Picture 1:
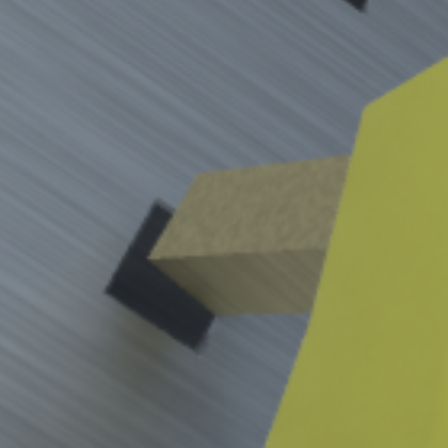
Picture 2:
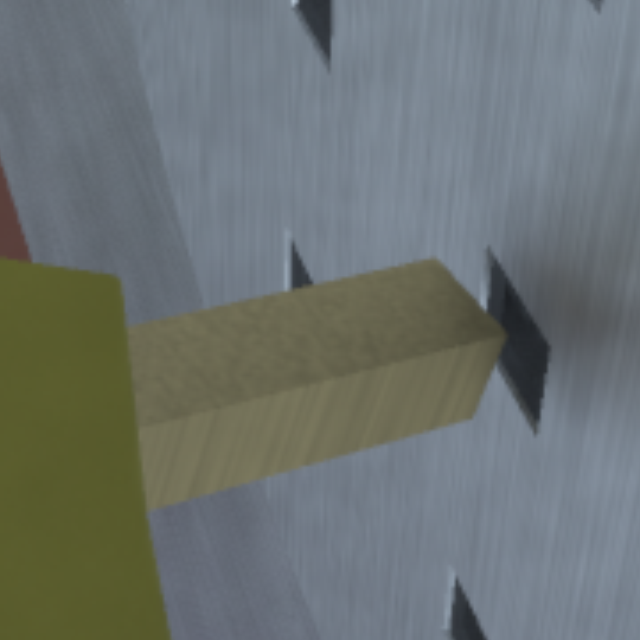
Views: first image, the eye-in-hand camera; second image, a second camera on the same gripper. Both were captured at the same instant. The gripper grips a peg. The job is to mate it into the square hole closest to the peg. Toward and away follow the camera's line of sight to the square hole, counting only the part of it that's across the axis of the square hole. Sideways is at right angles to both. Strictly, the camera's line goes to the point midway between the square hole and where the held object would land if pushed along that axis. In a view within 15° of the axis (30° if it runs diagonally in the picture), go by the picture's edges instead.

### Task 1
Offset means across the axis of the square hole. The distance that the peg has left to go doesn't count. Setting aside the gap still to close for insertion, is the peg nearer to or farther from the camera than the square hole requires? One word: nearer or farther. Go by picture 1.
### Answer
farther

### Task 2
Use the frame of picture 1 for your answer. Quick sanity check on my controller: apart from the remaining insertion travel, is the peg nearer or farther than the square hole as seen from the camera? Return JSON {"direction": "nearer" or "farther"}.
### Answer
{"direction": "farther"}

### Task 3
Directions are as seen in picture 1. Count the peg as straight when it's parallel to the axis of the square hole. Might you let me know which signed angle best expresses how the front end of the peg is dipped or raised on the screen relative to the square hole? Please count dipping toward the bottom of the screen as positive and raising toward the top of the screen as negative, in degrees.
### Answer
-20.0°
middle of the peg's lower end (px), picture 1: (206, 243)
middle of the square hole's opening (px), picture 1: (178, 274)
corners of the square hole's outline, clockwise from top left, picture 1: (158, 202), (244, 259), (200, 350), (109, 291)
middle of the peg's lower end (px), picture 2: (454, 337)
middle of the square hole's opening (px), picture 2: (511, 339)
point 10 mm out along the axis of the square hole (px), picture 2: (384, 372)
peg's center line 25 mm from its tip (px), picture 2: (170, 409)
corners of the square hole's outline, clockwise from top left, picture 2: (488, 250), (547, 347), (535, 430), (479, 332)
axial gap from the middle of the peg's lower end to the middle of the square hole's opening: 3.9 mm
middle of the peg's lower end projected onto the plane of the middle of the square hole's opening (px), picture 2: (503, 324)
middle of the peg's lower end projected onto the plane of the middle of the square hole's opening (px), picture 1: (186, 261)
